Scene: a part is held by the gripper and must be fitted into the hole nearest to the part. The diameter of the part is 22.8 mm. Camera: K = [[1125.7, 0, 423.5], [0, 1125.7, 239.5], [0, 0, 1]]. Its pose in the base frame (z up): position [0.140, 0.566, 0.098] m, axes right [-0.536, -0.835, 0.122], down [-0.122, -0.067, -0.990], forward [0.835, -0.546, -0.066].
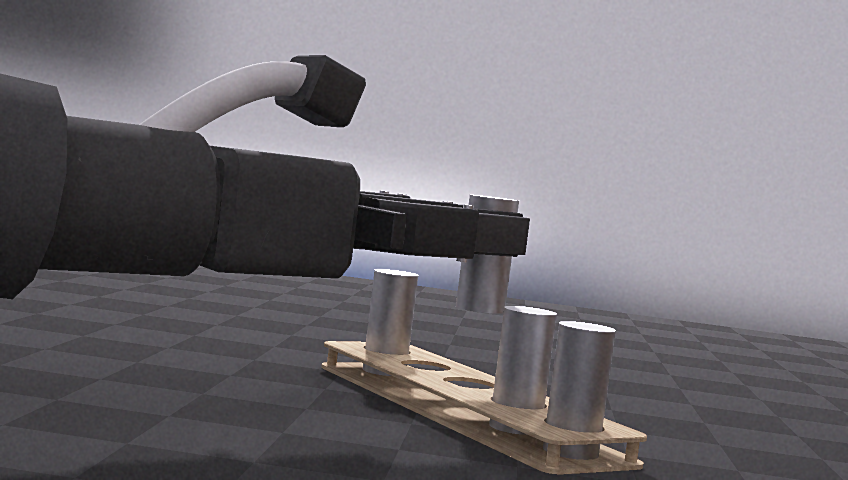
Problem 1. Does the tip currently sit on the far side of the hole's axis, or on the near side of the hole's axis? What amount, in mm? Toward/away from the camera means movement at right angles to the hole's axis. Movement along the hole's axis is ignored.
Unclear from this view: somewhere between 4 mm to the near side and 7 mm to the far side. A closer look or another angle would help.

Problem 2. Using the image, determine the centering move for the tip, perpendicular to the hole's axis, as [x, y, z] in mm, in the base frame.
[-0.1, 0.9, 0.0]

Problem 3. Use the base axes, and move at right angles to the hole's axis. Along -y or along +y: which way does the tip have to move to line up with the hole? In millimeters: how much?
1 mm +y

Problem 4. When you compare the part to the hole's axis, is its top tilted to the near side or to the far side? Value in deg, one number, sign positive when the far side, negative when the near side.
0

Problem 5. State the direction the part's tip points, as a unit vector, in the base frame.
[0.00, 0.00, -1.00]

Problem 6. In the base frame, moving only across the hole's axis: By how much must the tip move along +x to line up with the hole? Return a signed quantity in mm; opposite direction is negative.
0

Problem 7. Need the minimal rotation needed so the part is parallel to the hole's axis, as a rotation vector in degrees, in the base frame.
[0, 0, 0]
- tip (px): (480, 309)
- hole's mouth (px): (469, 382)
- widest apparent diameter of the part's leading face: 49 px
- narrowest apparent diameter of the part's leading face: 6 px
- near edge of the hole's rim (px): (468, 387)
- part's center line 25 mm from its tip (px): (487, 255)
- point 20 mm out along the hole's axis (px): (474, 340)
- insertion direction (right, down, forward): [-0.12, 0.99, 0.07]
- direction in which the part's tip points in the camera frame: [-0.12, 0.99, 0.07]
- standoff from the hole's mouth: 34 mm
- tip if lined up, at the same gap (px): (478, 309)
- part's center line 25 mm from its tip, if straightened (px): (487, 255)
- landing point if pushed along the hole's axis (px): (470, 382)
